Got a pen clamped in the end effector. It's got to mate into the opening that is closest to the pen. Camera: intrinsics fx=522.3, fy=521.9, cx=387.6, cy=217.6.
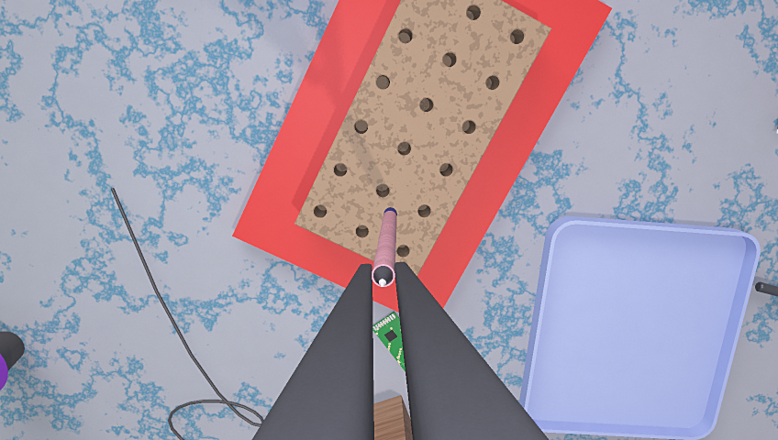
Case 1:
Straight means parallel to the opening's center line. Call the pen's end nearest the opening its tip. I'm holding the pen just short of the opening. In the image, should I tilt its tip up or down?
Up
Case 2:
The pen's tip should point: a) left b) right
a
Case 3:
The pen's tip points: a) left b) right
b
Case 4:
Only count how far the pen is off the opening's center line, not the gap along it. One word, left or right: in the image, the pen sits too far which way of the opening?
right
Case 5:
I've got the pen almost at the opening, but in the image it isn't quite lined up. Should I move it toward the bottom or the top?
top
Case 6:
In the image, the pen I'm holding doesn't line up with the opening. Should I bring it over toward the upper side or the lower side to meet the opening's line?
upper
